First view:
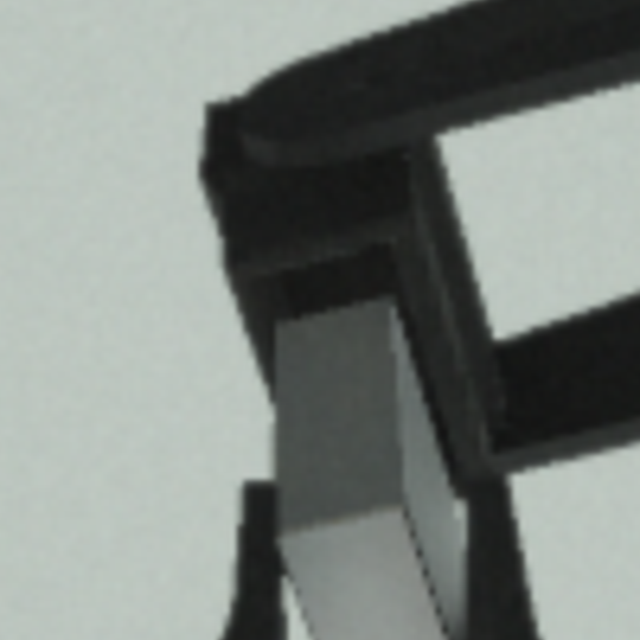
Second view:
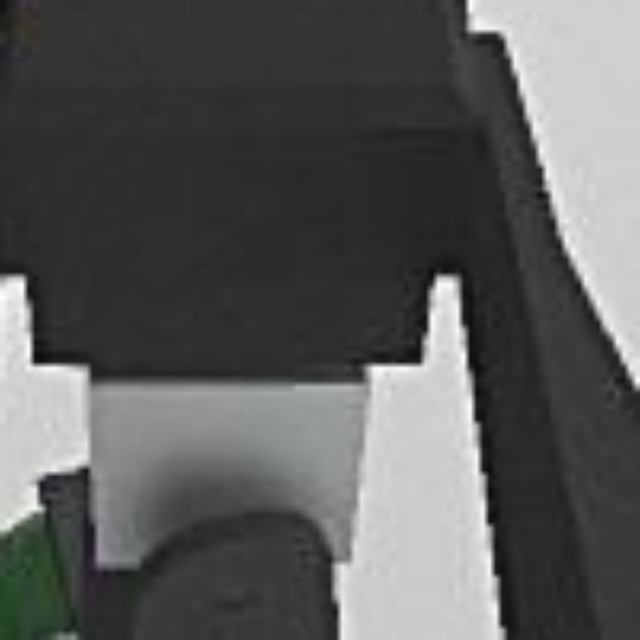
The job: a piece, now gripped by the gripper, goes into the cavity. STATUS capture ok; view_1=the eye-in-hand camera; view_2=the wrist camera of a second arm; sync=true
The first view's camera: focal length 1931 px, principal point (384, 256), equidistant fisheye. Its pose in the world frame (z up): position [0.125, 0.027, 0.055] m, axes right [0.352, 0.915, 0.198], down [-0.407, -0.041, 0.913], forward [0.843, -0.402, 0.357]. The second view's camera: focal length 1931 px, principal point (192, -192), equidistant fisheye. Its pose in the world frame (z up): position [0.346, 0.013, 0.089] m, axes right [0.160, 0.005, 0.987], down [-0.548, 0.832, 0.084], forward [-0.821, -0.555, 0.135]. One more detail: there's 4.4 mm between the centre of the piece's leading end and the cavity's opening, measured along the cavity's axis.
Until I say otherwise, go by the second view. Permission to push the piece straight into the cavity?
Yes. It's lined up and straight, so slide it straight in.
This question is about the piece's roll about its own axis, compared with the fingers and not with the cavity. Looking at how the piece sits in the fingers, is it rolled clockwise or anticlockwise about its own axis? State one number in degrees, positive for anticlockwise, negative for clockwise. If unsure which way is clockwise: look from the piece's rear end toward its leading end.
+15
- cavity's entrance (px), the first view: (363, 385)
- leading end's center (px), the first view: (370, 421)
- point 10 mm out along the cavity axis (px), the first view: (367, 471)
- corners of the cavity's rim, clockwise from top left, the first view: (259, 281), (390, 249), (460, 481), (338, 509)
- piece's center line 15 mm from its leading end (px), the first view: (377, 563)
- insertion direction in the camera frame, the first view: [-0.04, -0.49, 0.87]
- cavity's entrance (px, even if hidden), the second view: (227, 290)
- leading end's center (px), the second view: (227, 337)
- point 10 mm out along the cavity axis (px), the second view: (225, 386)
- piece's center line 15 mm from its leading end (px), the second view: (224, 469)
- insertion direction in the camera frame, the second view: [0.00, -0.82, -0.57]
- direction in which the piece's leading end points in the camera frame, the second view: [0.00, -0.82, -0.58]
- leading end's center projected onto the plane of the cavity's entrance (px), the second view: (228, 294)
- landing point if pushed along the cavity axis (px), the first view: (368, 385)
